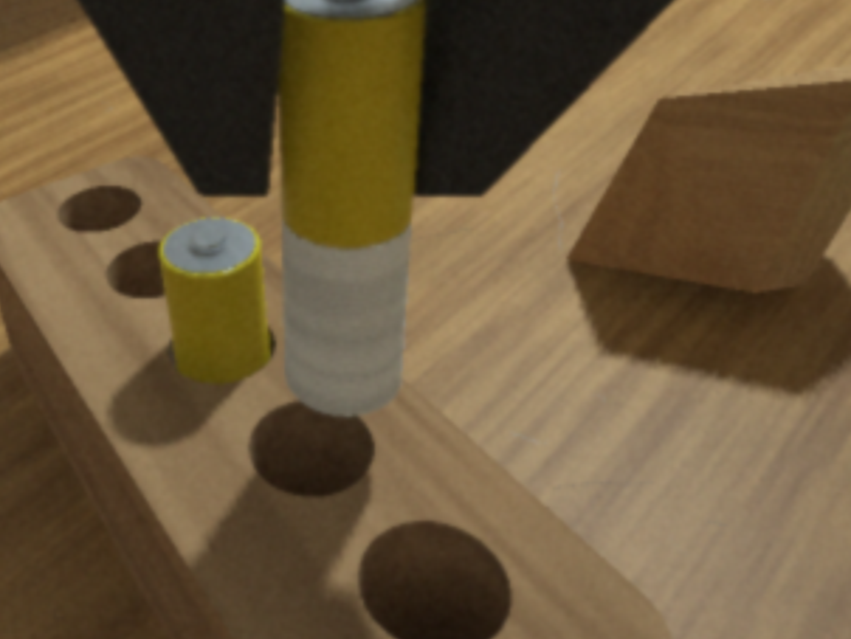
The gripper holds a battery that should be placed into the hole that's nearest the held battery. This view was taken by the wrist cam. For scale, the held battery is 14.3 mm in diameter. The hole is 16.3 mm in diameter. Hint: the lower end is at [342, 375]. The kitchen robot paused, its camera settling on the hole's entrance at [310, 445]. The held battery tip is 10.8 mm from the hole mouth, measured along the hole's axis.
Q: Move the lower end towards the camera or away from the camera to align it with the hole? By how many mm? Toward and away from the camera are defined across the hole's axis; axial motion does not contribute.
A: 1 mm towards

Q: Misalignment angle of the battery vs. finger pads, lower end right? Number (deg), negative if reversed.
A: 4.2

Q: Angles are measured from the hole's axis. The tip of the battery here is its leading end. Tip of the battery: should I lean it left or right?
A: Right.

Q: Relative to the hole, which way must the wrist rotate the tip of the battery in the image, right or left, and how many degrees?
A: Right, 2.1 degrees

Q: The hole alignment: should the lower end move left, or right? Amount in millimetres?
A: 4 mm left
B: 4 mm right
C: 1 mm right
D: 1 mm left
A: A

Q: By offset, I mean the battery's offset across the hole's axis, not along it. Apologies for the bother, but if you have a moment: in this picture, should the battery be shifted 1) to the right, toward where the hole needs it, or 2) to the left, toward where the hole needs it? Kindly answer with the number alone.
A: 2

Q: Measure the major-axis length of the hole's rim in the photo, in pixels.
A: 126

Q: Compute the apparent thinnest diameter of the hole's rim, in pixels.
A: 97

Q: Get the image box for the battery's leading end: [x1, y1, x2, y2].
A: [285, 337, 401, 418]

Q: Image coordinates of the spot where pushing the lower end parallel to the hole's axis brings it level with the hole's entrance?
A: [344, 437]
